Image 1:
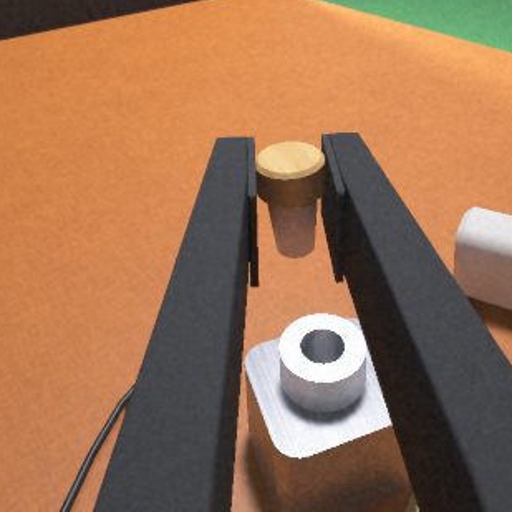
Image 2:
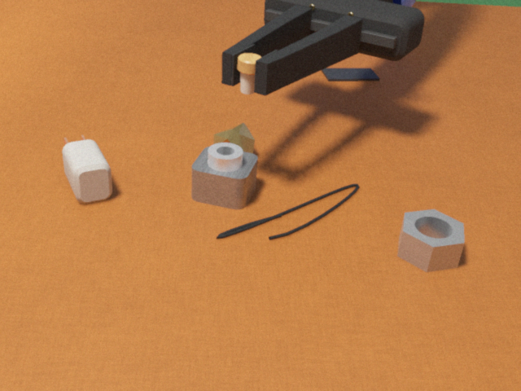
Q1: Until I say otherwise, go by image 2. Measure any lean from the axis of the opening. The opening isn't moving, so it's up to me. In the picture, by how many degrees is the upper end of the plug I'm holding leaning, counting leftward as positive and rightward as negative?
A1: -1.9°
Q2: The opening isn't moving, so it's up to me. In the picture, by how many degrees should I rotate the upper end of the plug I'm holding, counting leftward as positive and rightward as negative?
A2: 1.9°
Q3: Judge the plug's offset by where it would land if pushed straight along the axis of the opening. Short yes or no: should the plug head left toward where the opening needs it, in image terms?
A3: Yes
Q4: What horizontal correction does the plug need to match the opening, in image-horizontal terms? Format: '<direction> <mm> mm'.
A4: left 13 mm
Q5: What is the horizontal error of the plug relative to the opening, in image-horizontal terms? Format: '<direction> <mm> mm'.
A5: right 13 mm
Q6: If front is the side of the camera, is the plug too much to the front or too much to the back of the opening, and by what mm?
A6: Too much to the back, 7 mm.
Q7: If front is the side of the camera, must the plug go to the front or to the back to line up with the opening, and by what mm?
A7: To the front, 7 mm.
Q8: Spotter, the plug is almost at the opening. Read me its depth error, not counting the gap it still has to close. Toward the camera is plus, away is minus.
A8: -7 mm
